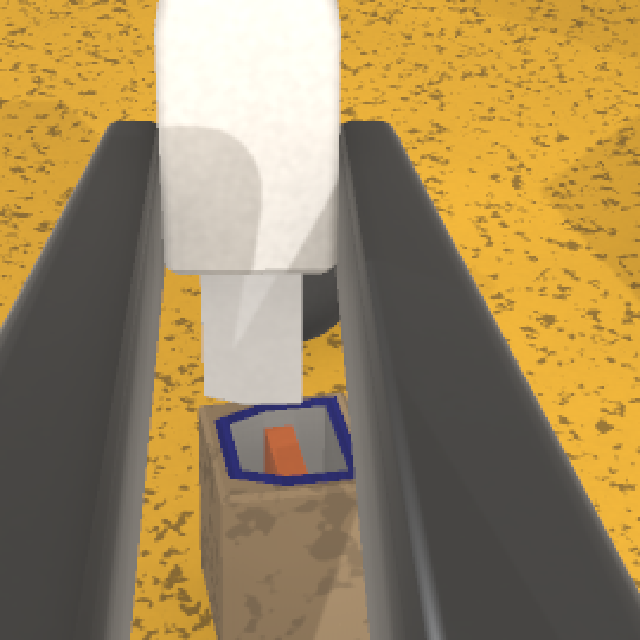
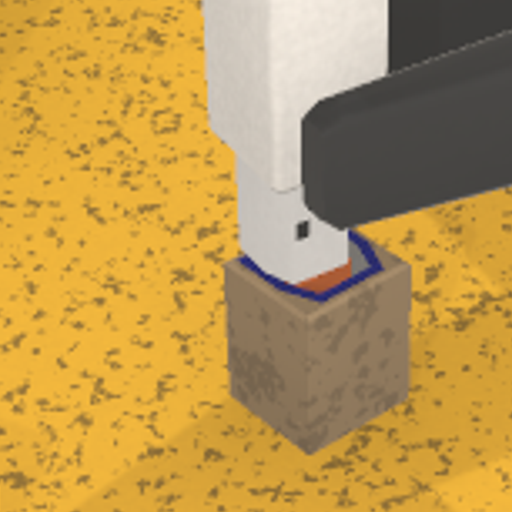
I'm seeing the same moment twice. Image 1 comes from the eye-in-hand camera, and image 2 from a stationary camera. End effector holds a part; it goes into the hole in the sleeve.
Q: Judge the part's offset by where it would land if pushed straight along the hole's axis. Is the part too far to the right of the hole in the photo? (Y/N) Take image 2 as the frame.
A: N

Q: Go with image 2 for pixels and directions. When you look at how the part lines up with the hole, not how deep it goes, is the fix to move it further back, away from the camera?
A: Yes

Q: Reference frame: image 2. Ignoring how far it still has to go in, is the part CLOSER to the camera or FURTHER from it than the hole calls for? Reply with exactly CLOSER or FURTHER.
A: CLOSER

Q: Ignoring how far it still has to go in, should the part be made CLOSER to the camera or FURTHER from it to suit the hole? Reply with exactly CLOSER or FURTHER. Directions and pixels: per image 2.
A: FURTHER

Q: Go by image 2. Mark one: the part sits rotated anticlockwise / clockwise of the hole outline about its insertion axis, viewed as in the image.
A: clockwise

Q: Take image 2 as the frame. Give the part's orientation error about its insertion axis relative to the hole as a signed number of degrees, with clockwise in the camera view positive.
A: 9°

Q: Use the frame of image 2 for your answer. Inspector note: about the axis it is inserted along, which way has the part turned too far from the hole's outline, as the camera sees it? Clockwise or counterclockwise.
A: clockwise
